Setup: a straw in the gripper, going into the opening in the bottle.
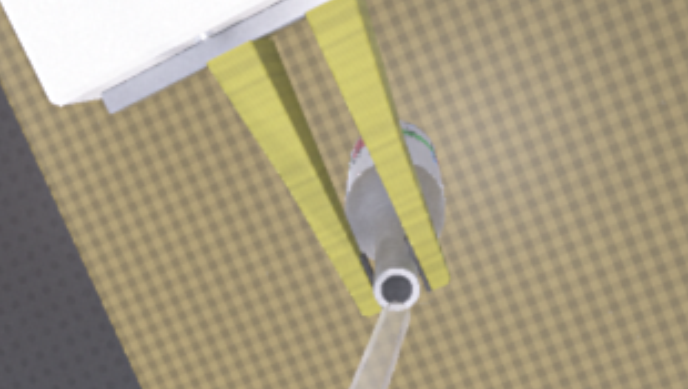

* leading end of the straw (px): [395, 315]
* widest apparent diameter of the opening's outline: 33 px
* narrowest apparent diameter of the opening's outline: 30 px
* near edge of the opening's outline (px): [396, 274]
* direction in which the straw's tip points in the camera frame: [0.22, -0.36, 0.91]
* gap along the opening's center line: 11.7 mm
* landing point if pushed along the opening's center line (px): [395, 298]
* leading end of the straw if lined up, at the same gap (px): [397, 307]
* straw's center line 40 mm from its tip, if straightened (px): [397, 388]
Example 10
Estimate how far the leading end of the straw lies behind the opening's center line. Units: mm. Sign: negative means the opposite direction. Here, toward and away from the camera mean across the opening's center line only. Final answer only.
2.3
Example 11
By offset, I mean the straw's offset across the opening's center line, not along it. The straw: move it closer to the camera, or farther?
Closer
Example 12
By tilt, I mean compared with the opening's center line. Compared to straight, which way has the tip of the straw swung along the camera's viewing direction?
Away from the camera
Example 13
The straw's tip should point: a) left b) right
a
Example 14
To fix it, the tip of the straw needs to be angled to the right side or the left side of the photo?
It needs to be angled to the left side.
